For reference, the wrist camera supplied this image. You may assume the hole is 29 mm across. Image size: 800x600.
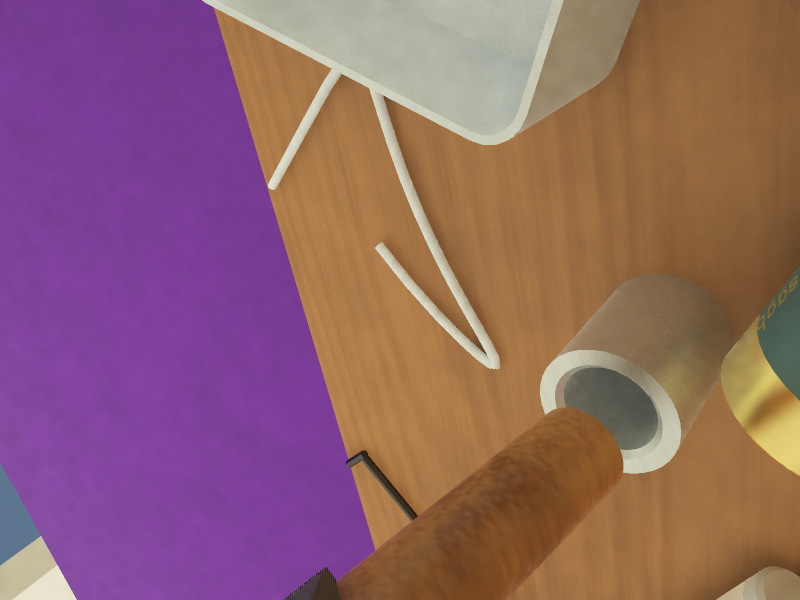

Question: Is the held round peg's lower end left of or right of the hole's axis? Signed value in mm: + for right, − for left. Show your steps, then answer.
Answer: Tip at [582, 447], hole at [606, 413]
Gap along the axis ≈ 17.0 mm
Pushed straight in, it lands at [607, 413]
Its miss has a component of 1.2 px right
Scale that way ≈ 3.59 px/mm
Offset = 1.2 / 3.59 = 0.3 mm
Final answer: 0.3
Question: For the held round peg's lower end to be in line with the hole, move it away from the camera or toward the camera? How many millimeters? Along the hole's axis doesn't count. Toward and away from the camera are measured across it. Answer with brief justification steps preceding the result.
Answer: Tip at [582, 447], hole at [606, 413]
Gap along the axis ≈ 17.0 mm
Pushed straight in, it lands at [607, 413]
Its miss has a component of 0.6 px toward the camera
Scale that way ≈ 2.46 px/mm
Offset = 0.6 / 2.46 = 0.2 mm
Final answer: Away, 0.2 mm
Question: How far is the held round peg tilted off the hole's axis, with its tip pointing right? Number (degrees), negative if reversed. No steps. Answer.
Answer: 8
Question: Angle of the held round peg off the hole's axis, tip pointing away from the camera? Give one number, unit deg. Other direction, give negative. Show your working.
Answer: If it were straight, the held round peg would be seen about 47° from end-on
It's seen about 44° from end-on
Its back end leans 47 - 44 = 3° toward the camera, so its tip points away from the camera
Final answer: 3
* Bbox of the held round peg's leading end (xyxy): [548, 411, 619, 483]
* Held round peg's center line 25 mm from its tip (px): [532, 493]
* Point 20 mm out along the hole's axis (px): [576, 453]
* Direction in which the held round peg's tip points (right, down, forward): [0.68, -0.34, 0.65]
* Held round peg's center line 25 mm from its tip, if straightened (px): [540, 505]
